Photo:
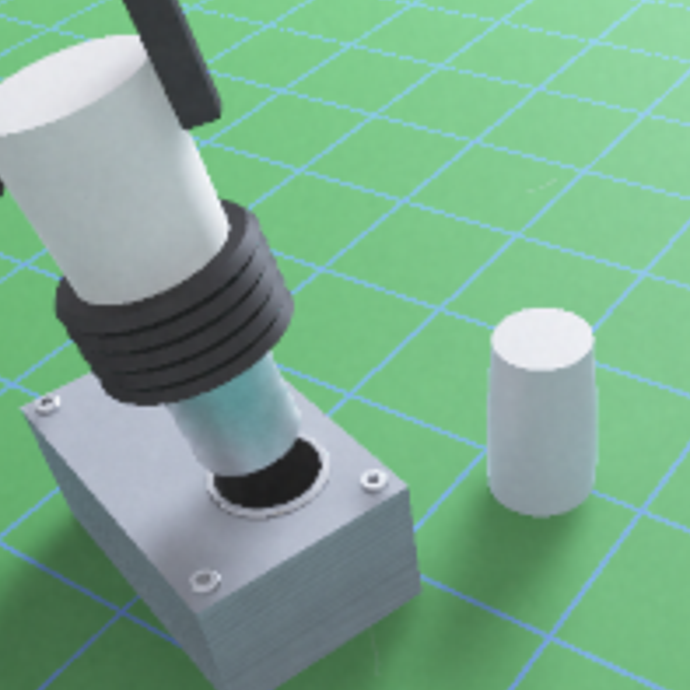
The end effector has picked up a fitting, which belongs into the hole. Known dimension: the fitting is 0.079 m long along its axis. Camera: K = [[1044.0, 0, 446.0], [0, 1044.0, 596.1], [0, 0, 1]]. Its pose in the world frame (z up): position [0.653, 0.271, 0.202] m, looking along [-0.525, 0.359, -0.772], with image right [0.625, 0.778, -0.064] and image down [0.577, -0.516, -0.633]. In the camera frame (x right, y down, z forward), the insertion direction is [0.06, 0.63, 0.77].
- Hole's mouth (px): x=267, y=469
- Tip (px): x=250, y=439
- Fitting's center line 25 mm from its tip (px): x=201, y=347
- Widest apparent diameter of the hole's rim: 110 px
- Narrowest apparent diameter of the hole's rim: 74 px
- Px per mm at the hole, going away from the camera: 3.0
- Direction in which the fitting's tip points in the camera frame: [0.27, 0.64, 0.72]
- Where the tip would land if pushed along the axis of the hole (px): x=259, y=472
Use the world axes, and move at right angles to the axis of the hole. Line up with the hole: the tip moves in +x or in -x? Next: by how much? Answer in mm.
+x, 0.3 mm
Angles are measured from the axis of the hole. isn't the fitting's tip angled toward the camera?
yes
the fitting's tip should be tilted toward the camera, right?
no
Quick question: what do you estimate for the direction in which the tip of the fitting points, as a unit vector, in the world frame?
[0.16, 0.14, -0.98]
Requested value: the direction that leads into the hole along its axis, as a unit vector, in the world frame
[0.00, 0.00, -1.00]
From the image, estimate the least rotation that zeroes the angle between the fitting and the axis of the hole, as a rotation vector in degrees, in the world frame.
[-8, 9, 0]
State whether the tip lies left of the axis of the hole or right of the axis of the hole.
Left
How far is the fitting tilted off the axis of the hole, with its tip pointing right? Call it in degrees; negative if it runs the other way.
+11
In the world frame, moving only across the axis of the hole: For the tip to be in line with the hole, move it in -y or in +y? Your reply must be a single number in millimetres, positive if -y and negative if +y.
-1.8
